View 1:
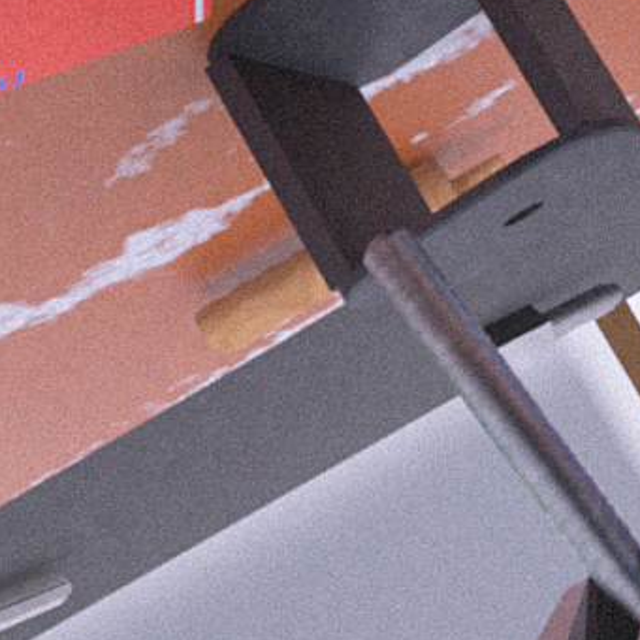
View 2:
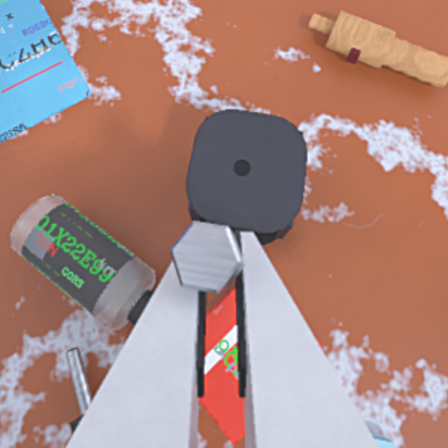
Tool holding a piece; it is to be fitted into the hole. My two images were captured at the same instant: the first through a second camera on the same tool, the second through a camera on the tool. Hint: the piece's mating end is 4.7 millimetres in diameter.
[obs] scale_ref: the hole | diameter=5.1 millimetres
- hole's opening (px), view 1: (523, 214)
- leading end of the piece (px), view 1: (382, 240)
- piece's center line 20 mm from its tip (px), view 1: (522, 431)
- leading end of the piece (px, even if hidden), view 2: (239, 272)
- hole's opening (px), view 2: (242, 168)
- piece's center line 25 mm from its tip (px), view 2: (228, 267)
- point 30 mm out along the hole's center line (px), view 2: (247, 133)
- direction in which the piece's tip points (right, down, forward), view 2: [0.13, 0.38, 0.92]
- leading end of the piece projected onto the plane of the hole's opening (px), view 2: (239, 272)
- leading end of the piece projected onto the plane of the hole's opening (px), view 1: (378, 233)

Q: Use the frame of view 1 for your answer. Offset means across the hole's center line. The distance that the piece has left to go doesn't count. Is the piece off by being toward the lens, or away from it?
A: Toward the lens, 26 mm.

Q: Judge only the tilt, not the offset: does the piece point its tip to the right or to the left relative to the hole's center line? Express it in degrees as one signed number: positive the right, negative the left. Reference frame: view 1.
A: -6.0

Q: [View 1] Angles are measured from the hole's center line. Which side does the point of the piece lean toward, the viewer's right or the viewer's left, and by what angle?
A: The viewer's left, 6.0°

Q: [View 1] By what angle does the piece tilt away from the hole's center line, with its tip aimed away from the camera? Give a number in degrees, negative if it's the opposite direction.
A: 5.2

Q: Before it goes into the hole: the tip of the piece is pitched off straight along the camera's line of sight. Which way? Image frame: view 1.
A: Away from the lens

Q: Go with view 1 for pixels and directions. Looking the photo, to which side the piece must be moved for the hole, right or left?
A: Right

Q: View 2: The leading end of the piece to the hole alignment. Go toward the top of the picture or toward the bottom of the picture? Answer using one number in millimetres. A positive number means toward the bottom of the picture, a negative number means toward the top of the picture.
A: -29

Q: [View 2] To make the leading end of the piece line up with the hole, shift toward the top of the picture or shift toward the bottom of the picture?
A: up
